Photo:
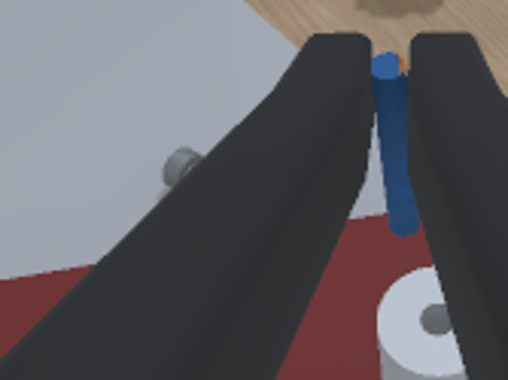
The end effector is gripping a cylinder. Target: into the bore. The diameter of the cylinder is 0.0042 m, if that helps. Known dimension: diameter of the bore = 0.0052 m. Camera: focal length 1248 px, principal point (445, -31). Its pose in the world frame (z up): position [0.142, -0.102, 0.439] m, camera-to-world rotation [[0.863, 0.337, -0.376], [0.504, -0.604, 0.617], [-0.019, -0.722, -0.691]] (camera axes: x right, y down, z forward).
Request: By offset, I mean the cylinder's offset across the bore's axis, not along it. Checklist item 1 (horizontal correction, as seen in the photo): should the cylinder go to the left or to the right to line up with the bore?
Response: Right

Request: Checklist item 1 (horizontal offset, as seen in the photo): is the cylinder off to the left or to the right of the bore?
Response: Left

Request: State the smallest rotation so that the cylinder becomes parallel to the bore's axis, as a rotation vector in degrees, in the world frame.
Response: [-1, 1, 0]

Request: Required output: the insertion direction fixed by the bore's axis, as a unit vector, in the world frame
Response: [0.00, 0.00, -1.00]

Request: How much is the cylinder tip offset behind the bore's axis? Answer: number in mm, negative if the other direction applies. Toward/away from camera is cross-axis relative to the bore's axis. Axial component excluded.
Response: +1

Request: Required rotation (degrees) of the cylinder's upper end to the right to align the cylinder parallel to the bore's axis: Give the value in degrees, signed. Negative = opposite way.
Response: +1

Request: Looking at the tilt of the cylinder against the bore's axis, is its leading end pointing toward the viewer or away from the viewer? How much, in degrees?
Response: 0 degrees

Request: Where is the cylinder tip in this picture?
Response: (404, 223)

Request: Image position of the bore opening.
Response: (438, 319)

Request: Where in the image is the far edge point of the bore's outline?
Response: (437, 303)

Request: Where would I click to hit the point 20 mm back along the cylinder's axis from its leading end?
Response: (394, 126)

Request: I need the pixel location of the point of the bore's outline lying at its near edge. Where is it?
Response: (439, 335)

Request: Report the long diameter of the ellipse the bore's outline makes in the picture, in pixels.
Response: 36 px

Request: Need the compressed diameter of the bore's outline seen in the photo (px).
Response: 32 px

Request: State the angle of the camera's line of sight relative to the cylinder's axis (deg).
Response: 35 degrees

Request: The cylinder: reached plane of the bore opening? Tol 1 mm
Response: no

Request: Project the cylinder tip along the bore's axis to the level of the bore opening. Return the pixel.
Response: (411, 317)

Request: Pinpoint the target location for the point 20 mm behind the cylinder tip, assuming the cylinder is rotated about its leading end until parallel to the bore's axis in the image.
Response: (397, 126)

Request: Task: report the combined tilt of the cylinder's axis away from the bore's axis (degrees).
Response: 1 degree
